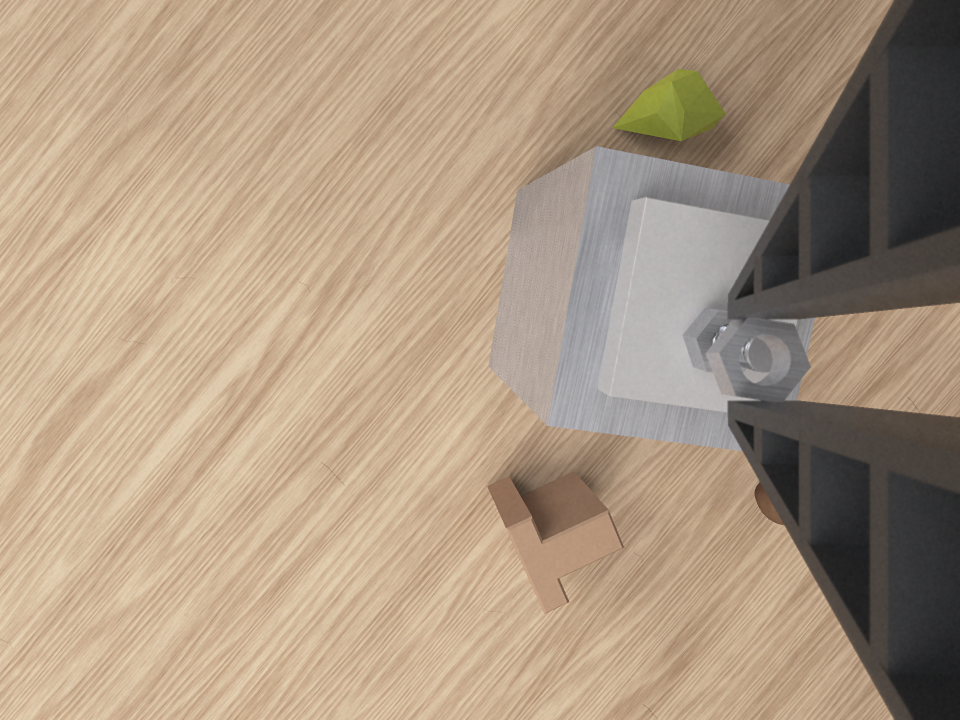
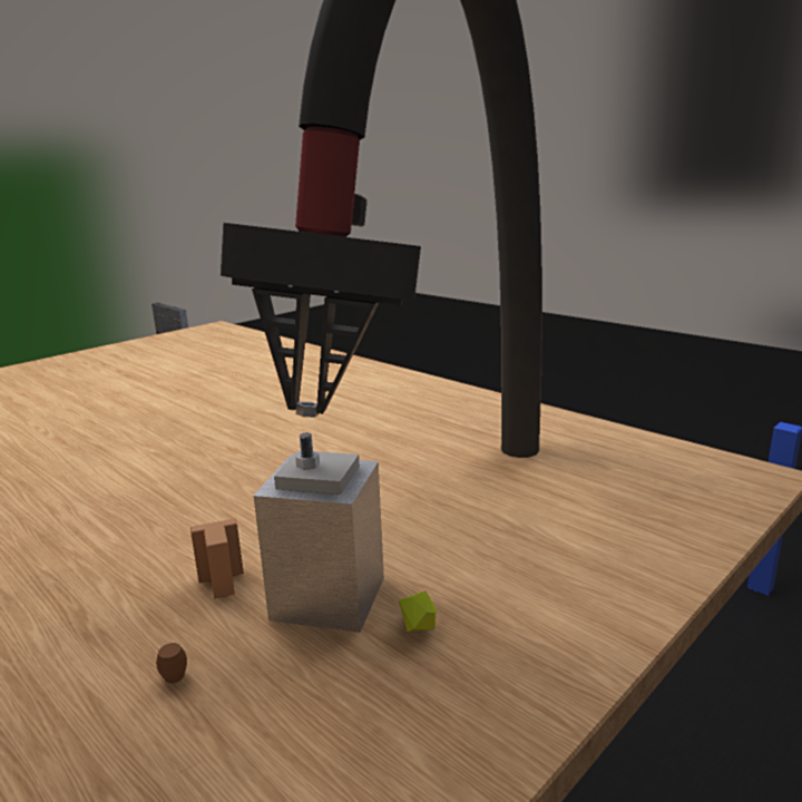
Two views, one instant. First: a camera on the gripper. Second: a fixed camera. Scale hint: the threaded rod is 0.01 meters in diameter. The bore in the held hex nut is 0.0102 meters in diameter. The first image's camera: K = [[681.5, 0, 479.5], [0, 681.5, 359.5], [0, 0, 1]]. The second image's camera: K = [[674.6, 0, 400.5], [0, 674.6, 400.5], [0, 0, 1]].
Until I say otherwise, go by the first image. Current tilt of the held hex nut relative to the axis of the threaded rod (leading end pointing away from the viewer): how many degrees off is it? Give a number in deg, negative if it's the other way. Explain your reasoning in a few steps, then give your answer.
Leading end at x=748, y=360
10 mm back along its center line: x=768, y=360
If it were straight, that would be at x=774, y=367
The difference has a component of 7.6 px toward the viewer
At about 4.67 px/mm, that's 7.6 / 4.67 = 1.6 mm
Its tail end leans asin(1.6 / 10) = 9° that way, so its leading end points away from the viewer
Answer: 9
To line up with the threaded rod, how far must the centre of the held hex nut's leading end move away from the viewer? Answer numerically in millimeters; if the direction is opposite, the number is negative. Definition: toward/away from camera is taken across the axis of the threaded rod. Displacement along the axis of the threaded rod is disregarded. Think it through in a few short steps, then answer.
The first image: leading end at x=748, y=360, threaded rod at x=766, y=352
The second image: leading end at x=307, y=414, threaded rod at x=305, y=434
Let g be the gap along the axis, d the offset away from the first image's camera, and s the offset downward in the first image
s ≈ 2.6 mm
In the first image it looks -3.1 mm out along the axis: 0.52 g + 0.85 d - 0.01 s = -3.1
In the second image it looks 15.3 mm out along the axis: 0.93 g - 0.34 d + 0.18 s = 15.3
Solving: g = 12.0 mm, d = -10.9 mm
Answer: 10.9
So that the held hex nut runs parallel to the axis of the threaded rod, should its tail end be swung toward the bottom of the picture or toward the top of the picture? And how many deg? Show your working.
Leading end at x=748, y=360
10 mm back along its center line: x=768, y=360
If it were straight, that would be at x=774, y=367
The difference has a component of 5.3 px toward the top of the picture
At about 5.11 px/mm, that's 5.3 / 5.11 = 1.0 mm
Its tail end leans asin(1.0 / 10) = 6° that way, so its leading end points toward the bottom of the picture
Answer: down, 6°
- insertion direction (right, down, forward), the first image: [-0.13, -0.14, 0.98]
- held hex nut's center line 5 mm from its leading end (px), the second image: x=307, y=408
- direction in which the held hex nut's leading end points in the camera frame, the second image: [-0.12, 0.97, 0.22]
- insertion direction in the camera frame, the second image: [0.03, 0.94, 0.34]
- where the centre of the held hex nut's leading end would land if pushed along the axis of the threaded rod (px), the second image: x=308, y=429
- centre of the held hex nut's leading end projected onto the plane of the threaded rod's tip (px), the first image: x=720, y=352
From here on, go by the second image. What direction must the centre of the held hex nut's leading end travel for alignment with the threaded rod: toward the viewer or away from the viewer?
toward
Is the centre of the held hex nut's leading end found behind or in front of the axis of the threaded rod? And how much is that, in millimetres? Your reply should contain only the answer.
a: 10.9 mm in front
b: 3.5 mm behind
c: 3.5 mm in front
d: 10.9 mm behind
d
